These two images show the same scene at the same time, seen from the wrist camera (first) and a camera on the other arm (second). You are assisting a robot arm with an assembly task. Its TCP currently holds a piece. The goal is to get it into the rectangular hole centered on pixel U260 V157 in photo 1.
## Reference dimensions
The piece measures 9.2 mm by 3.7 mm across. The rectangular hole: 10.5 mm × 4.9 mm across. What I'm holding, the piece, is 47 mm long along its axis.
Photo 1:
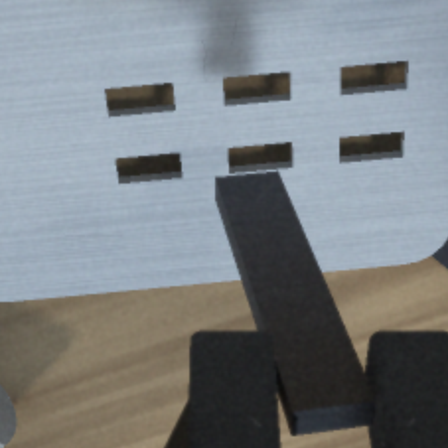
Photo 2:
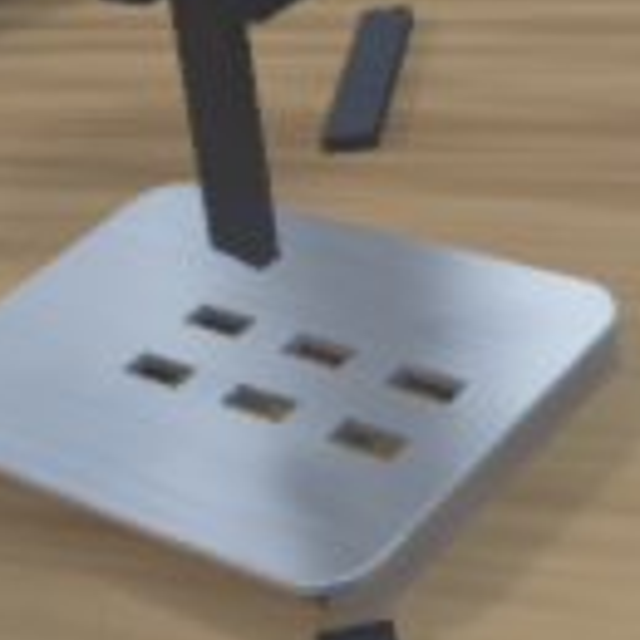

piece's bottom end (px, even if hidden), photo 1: [245, 183]
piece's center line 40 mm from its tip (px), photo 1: [317, 373]
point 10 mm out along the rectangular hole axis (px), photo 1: [267, 192]
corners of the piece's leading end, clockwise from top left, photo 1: [217, 177], [274, 172], [273, 188], [217, 194]
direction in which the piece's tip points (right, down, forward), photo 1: [-0.18, -0.60, 0.78]
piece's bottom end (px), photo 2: [245, 255]
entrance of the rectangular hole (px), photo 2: [259, 402]
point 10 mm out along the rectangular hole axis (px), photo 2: [243, 341]
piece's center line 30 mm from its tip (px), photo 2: [214, 53]
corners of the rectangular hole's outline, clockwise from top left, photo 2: [218, 403], [241, 382], [301, 402], [278, 423]
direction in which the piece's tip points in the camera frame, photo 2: [0.11, 0.78, 0.62]
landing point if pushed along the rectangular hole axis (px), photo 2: [273, 365]
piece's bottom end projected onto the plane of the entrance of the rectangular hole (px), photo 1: [235, 120]

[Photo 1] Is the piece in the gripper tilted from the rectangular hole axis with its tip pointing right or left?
left

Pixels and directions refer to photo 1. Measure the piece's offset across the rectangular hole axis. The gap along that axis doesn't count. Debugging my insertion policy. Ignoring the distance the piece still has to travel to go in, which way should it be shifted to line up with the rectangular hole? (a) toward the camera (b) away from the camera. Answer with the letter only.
b

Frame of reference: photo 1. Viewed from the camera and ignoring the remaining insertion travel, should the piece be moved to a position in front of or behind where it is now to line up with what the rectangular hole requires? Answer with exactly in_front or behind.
behind

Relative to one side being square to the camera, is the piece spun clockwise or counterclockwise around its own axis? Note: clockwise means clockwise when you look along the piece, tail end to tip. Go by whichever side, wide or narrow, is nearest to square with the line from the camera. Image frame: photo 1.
clockwise
